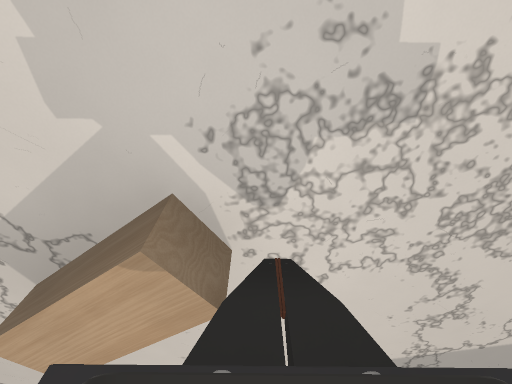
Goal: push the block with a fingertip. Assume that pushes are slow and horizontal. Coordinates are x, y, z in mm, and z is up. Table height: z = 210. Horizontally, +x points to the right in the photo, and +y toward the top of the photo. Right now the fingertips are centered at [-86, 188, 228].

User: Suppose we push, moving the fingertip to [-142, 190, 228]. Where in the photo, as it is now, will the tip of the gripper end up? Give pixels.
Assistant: [148, 258]

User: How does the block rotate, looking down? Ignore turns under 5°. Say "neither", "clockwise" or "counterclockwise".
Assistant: counterclockwise

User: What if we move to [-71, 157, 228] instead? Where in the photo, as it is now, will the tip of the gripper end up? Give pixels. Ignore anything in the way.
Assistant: [303, 302]

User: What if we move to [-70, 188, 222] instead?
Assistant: [311, 251]

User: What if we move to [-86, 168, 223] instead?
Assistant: [274, 281]

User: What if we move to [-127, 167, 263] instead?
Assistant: [167, 378]
